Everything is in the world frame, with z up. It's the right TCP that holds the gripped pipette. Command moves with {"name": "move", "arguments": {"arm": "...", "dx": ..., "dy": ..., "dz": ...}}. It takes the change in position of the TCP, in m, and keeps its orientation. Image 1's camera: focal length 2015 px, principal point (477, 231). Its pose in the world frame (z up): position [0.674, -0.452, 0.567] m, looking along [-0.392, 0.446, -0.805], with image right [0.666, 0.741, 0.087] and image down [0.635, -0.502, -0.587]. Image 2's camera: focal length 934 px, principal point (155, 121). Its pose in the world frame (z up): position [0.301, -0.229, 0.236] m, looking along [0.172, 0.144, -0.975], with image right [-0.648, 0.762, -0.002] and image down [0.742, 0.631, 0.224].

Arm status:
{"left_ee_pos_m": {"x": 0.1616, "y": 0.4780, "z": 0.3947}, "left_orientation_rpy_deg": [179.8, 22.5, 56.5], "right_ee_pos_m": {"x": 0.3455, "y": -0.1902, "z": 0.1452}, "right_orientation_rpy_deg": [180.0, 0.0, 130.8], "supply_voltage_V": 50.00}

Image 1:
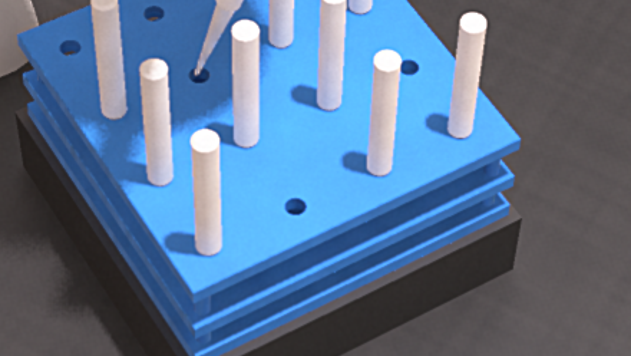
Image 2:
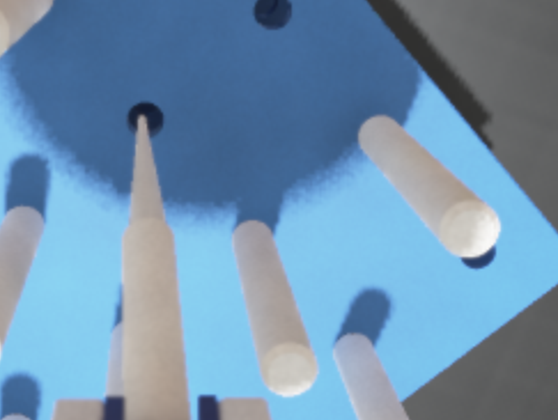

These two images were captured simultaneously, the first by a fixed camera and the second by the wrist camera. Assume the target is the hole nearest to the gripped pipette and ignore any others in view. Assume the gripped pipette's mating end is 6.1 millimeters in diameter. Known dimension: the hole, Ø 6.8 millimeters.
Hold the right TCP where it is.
{"name": "move", "arguments": {"arm": "right", "dx": 0.0000, "dy": 0.0000, "dz": 0.0000}}

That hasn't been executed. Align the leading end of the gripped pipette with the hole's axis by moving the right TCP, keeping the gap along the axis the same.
{"name": "move", "arguments": {"arm": "right", "dx": 0.0001, "dy": 0.0009, "dz": 0.0000}}
